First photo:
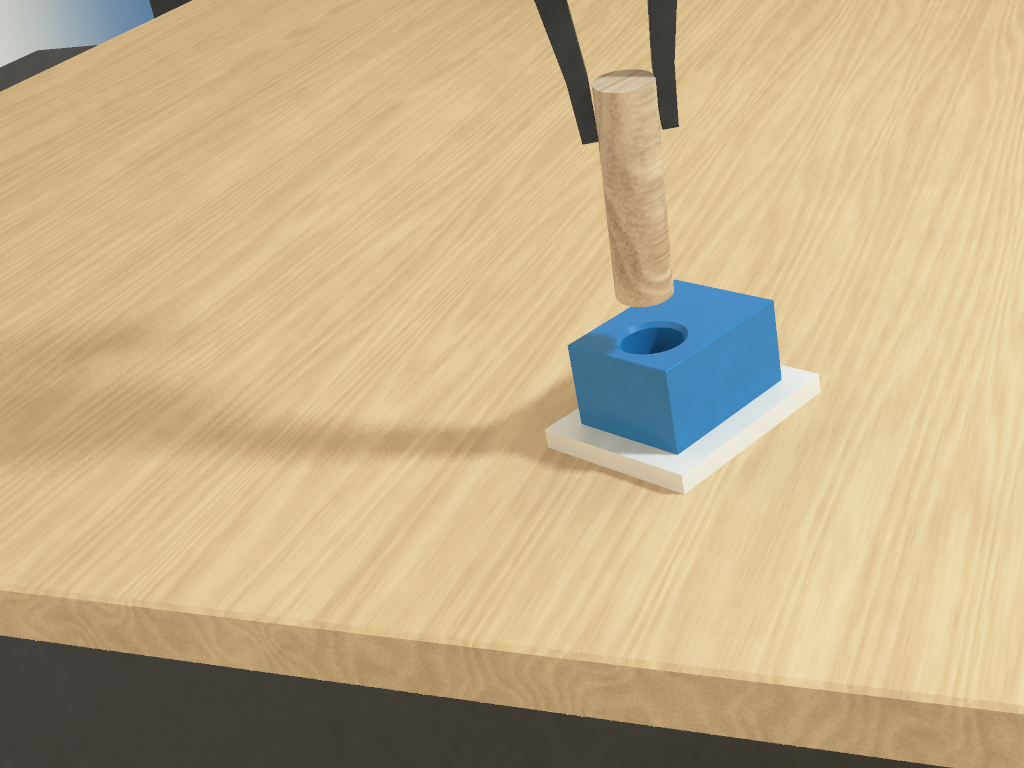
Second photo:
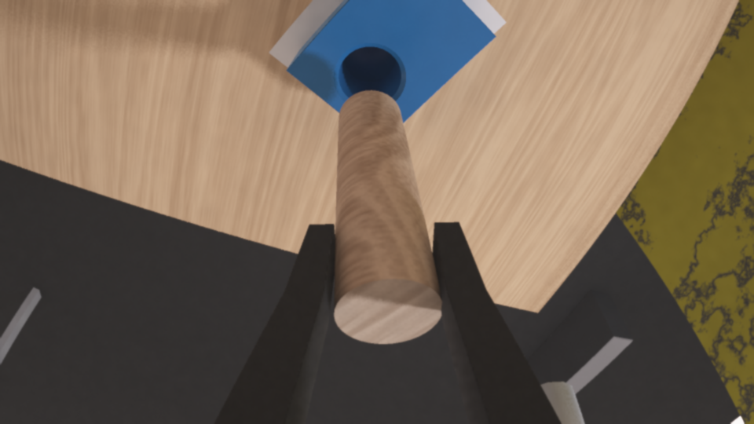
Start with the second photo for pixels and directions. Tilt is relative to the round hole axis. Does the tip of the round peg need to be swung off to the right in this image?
Yes.

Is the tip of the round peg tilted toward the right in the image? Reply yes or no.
no

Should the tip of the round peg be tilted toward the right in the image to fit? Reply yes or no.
yes

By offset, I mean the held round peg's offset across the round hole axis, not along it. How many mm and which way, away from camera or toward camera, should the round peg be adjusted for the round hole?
8.9 mm toward the camera.

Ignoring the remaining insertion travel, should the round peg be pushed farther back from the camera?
No.

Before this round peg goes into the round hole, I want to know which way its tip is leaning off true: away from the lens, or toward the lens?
Toward the lens

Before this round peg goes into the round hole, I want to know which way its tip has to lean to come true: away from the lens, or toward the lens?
Away from the lens

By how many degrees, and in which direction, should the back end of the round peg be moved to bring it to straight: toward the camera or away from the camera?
5°, toward the camera
